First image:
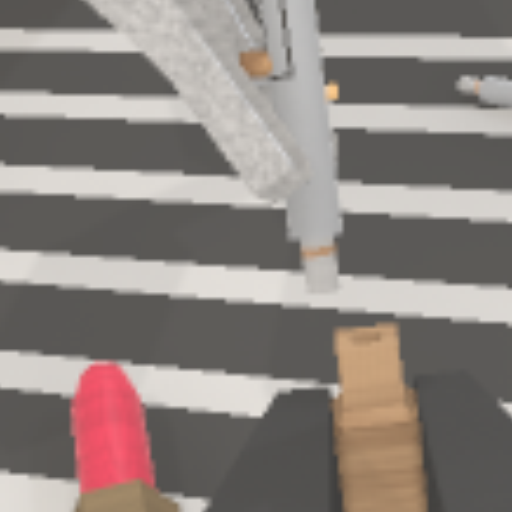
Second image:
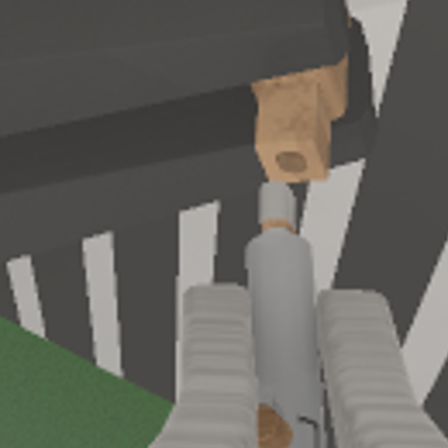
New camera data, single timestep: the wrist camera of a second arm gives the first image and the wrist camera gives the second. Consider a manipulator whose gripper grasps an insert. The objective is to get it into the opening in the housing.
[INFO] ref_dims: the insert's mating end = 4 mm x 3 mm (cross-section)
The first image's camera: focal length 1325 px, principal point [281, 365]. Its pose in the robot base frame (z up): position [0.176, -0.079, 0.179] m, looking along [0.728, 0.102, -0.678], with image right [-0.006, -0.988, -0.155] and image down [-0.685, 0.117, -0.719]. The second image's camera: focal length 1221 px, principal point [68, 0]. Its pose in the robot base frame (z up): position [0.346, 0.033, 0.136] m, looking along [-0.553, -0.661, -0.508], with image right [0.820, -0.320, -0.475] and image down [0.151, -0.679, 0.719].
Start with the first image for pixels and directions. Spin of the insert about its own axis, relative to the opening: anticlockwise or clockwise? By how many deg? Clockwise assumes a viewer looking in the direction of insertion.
Can't tell exactly from this view: somewhere between 15.0 deg clockwise and 19.0 deg anticlockwise. A closer look or another angle would help.

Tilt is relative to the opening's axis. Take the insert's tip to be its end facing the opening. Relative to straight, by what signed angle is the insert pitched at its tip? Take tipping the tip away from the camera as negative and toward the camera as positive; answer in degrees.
+6.4°

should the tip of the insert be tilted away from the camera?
yes

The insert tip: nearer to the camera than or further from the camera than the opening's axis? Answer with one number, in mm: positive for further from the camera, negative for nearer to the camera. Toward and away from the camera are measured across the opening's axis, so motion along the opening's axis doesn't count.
0.0

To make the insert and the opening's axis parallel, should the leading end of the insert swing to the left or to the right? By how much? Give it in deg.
0.5 deg left

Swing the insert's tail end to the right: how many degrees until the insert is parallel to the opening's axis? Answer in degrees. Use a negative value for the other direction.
0.5

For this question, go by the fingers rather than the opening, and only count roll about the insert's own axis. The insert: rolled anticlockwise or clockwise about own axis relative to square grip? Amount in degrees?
Unclear from this view: somewhere between 8.0 deg anticlockwise and 42.0 deg anticlockwise. A closer look or another angle would help.

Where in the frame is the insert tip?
[323, 290]

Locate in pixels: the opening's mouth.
[366, 337]

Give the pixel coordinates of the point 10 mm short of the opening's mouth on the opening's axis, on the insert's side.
[357, 259]

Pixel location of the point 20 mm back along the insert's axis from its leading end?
[301, 121]

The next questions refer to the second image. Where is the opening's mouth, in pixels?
[291, 162]

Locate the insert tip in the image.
[276, 191]

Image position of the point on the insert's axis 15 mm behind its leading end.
[282, 324]

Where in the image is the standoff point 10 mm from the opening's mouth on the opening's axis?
[285, 243]

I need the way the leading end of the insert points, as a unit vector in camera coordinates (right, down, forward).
[0.08, -0.72, 0.69]

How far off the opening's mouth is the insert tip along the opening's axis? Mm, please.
6.6 mm

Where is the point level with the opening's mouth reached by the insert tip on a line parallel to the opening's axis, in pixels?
[281, 138]

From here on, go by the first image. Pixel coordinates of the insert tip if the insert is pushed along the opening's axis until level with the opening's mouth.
[330, 341]
